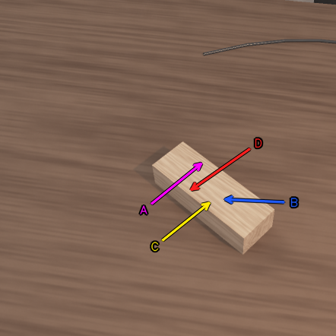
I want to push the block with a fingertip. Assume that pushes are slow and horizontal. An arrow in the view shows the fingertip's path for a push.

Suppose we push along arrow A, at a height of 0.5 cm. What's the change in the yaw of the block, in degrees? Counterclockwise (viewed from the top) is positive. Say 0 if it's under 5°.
-41
